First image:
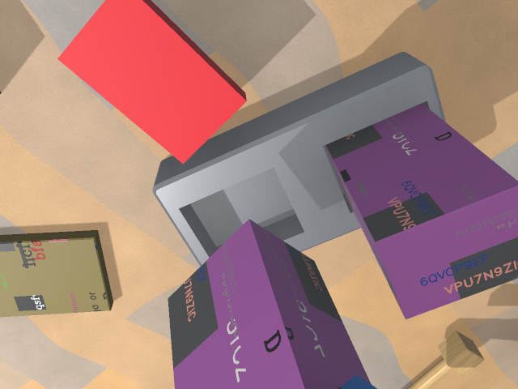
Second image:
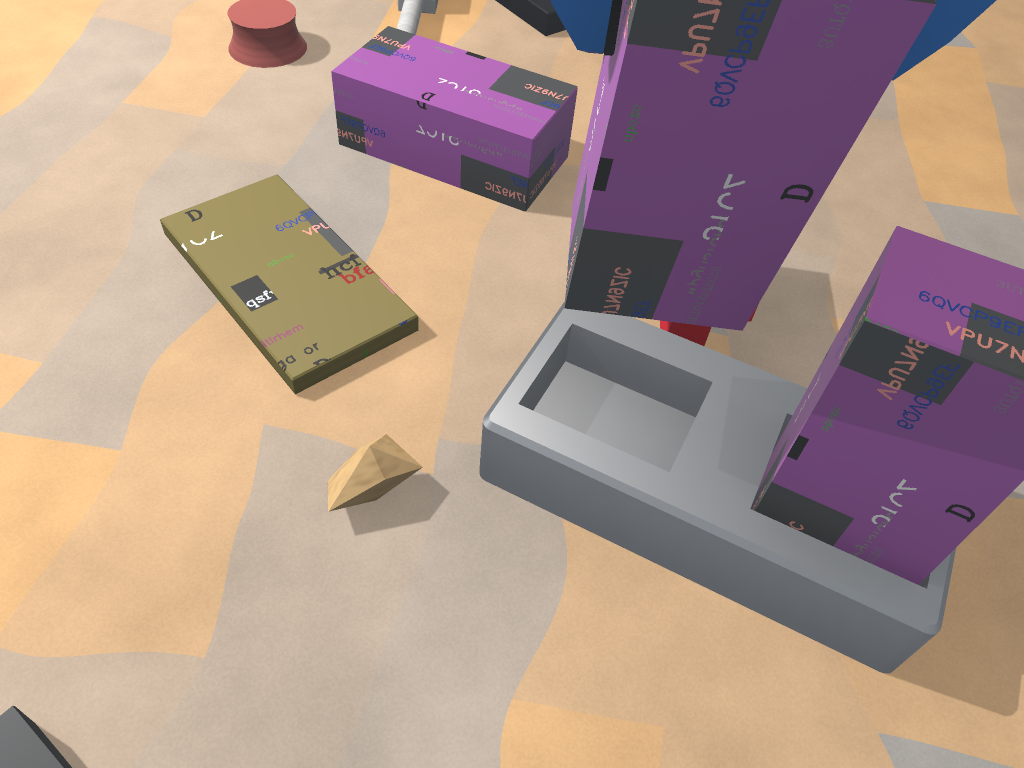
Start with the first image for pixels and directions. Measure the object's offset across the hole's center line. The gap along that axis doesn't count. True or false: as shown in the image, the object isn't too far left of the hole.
False

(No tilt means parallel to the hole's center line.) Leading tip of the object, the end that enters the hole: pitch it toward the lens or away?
Away

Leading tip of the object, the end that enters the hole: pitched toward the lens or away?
Toward the lens

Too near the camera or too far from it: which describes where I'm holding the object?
Too near the camera.

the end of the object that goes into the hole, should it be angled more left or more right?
right

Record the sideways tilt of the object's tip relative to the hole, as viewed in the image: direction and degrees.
Left, 8.2°

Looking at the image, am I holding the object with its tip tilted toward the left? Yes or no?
Yes

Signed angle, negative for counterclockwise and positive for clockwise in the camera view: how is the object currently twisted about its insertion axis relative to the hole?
-22.7°
